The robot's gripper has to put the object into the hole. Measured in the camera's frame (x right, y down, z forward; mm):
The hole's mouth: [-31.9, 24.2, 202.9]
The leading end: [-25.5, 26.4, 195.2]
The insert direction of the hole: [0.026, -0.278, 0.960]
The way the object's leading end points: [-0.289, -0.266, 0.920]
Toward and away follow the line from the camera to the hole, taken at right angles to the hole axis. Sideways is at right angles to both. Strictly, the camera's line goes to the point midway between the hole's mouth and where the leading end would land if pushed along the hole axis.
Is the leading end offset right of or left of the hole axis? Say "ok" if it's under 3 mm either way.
right

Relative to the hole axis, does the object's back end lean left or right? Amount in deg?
right, 17 deg

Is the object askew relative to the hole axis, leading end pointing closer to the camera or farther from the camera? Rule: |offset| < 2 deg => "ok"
farther
